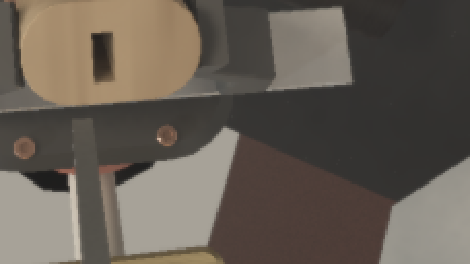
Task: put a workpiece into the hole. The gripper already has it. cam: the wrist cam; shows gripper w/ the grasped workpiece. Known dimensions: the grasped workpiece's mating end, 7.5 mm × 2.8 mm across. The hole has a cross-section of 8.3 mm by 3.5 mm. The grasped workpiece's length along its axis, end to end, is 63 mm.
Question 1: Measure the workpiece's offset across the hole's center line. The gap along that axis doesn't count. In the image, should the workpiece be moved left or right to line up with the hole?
Right
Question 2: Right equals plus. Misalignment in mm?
-5.9 mm
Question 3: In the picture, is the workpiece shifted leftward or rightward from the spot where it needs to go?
It's shifted leftward.
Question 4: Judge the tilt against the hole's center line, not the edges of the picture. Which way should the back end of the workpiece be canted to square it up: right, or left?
It should be canted right.
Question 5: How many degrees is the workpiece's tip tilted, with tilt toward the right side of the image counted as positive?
2°
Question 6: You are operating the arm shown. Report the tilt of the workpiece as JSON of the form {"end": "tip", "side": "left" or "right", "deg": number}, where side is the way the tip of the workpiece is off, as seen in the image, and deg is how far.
{"end": "tip", "side": "right", "deg": 2}
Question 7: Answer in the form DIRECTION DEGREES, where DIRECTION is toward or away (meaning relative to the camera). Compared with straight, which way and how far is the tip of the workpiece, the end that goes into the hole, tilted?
away 3
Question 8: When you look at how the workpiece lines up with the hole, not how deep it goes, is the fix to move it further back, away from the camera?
No
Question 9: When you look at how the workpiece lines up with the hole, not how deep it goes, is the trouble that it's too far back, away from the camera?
Yes
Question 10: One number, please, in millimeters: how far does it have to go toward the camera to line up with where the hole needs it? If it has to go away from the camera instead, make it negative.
+5.1 mm
